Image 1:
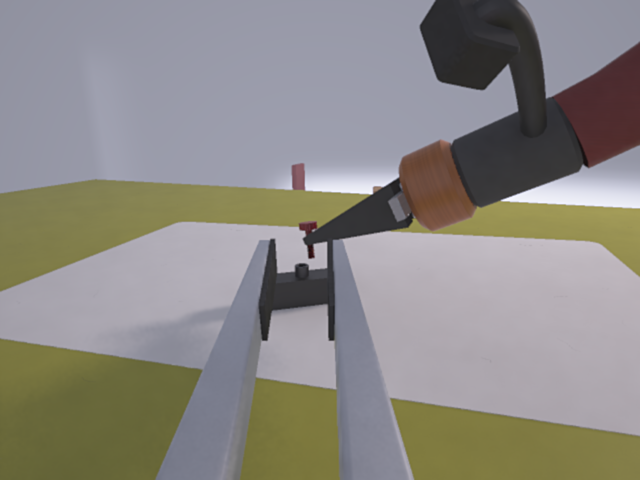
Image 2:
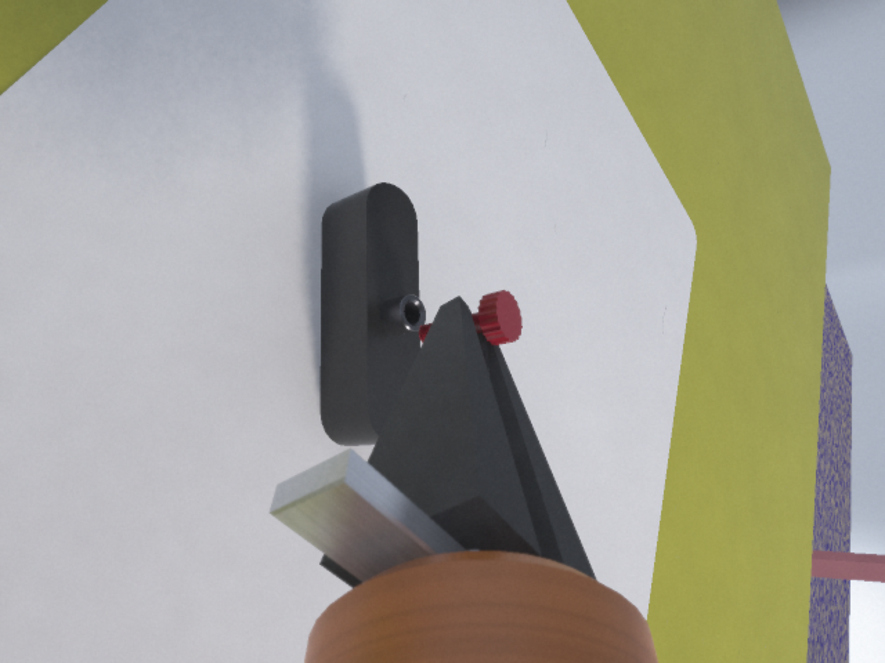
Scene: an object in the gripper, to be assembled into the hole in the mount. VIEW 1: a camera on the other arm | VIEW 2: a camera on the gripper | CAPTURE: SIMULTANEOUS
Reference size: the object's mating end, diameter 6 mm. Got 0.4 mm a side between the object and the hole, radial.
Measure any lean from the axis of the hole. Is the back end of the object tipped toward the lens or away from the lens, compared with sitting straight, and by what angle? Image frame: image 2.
Away from the lens, 8°
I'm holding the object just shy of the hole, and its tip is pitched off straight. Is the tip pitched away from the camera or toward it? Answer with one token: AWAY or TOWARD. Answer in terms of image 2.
TOWARD
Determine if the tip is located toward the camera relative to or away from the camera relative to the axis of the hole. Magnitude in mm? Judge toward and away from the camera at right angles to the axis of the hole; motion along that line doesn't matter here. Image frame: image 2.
Toward, 3.8 mm
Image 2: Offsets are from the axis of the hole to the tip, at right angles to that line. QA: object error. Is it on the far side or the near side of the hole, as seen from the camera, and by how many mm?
Near side, 3.8 mm
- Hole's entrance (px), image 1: x=301, y=265
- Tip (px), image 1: x=311, y=258
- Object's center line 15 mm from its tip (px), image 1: x=309, y=239
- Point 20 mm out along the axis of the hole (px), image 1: x=300, y=241
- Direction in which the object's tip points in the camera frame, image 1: [0.10, 0.98, 0.16]
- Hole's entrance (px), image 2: x=414, y=312
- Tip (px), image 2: x=424, y=334
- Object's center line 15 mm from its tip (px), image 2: x=466, y=325
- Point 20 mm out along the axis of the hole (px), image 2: x=464, y=300
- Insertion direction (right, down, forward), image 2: [-0.75, 0.15, 0.64]
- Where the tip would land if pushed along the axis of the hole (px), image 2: x=410, y=337
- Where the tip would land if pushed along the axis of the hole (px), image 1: x=311, y=264
